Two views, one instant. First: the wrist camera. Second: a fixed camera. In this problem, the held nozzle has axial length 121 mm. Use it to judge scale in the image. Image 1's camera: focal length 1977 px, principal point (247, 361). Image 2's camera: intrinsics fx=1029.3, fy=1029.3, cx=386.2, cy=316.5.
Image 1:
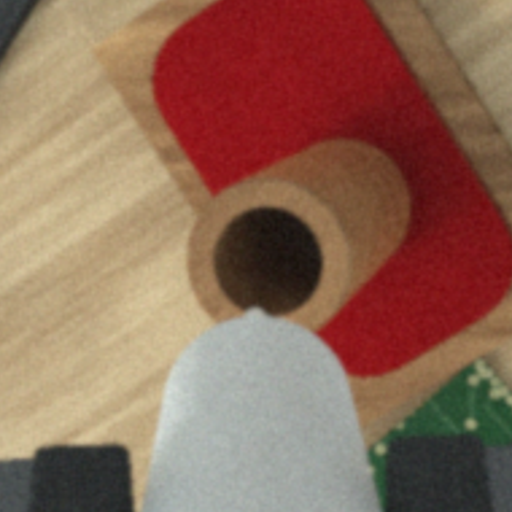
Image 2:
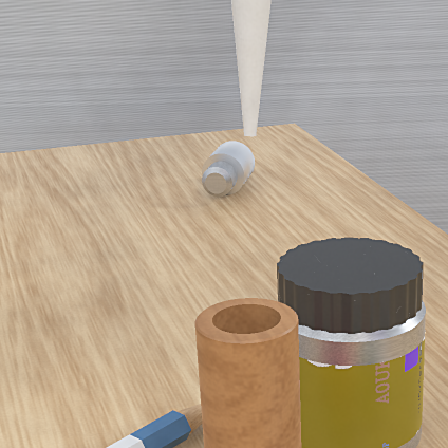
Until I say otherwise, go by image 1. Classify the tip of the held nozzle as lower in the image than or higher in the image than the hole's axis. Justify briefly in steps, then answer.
Tip at (254, 318), hole at (267, 262)
Gap along the axis ≈ 38.0 mm
Pushed straight in, it lands at (312, 269)
Its miss has a component of 6.0 px down in the image
Scale that way ≈ 7.71 px/mm
Offset = 6.0 / 7.71 = 0.8 mm
So: Lower
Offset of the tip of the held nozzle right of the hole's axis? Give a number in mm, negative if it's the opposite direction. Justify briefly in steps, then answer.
Tip at (254, 318), hole at (267, 262)
Gap along the axis ≈ 38.0 mm
Pushed straight in, it lands at (312, 269)
Its miss has a component of 45.1 px right
Scale that way ≈ 7.66 px/mm
Offset = 45.1 / 7.66 = 5.9 mm
So: 5.9
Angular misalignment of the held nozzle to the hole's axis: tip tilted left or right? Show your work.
Tip at (254, 318)
50 mm back along its center line: (257, 416)
If it were straight, that would be at (140, 416)
The difference has a component of 114.6 px right
At about 11.47 px/mm, that's 114.6 / 11.47 = 10.0 mm
Its rear end leans asin(10.0 / 50) = 12° that way, so its tip points left
So: Left
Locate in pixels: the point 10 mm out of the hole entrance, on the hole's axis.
(252, 273)
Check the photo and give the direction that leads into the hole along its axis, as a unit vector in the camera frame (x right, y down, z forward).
[0.20, -0.19, 0.96]
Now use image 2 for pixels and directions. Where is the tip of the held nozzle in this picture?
(250, 136)
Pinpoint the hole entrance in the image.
(246, 318)
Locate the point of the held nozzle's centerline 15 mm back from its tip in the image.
(250, 59)
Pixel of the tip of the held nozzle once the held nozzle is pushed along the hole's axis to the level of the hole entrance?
(257, 307)
